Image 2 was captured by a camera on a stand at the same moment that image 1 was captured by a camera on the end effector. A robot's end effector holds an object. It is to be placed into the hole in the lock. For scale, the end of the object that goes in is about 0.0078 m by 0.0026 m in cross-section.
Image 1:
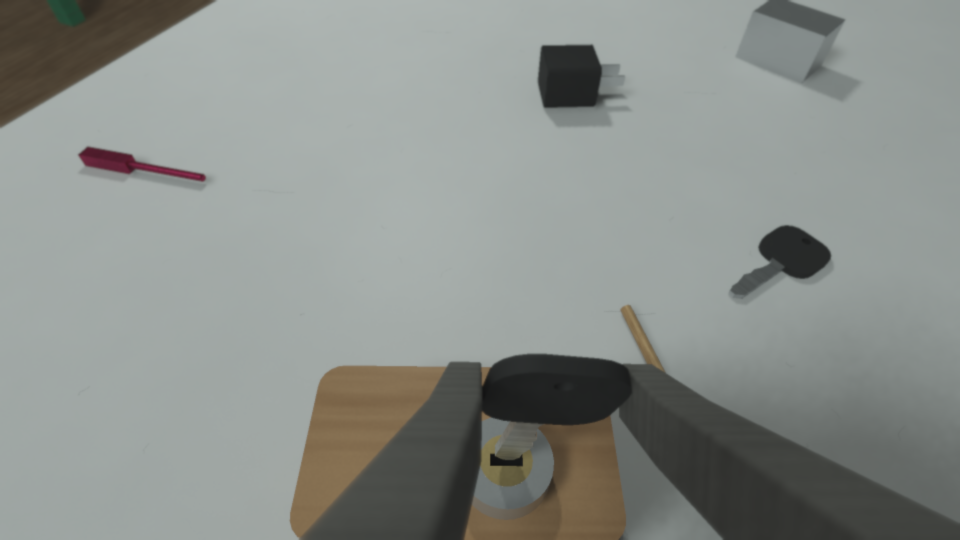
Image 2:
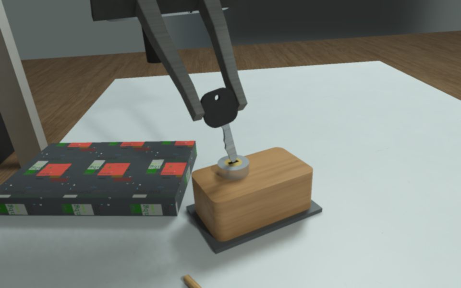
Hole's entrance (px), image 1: x=506, y=459
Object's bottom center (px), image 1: x=507, y=454
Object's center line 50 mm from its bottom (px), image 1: x=560, y=382
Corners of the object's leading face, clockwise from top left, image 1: x=503, y=449, x=512, y=450, x=512, y=460, x=503, y=459
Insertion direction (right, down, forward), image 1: [-0.01, 0.65, 0.76]
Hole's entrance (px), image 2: x=233, y=162
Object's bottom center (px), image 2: x=233, y=161
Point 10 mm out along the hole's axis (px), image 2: x=232, y=150
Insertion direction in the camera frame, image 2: [0.06, 0.89, 0.44]
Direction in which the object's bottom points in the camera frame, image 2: [0.24, 0.89, 0.40]
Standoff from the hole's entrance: 1 mm
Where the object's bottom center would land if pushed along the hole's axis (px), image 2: x=233, y=162
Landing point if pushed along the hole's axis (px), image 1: x=507, y=456
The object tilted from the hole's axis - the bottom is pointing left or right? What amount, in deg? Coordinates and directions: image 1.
Left, 9 deg
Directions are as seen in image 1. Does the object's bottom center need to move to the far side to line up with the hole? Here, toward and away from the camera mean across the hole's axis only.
No
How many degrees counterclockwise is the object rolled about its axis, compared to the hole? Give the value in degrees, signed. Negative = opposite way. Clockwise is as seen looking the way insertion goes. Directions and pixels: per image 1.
0
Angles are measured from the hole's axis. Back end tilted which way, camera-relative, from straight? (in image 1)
Toward the camera.
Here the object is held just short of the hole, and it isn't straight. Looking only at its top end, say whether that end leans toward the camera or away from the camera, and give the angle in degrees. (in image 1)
Toward the camera, 5°
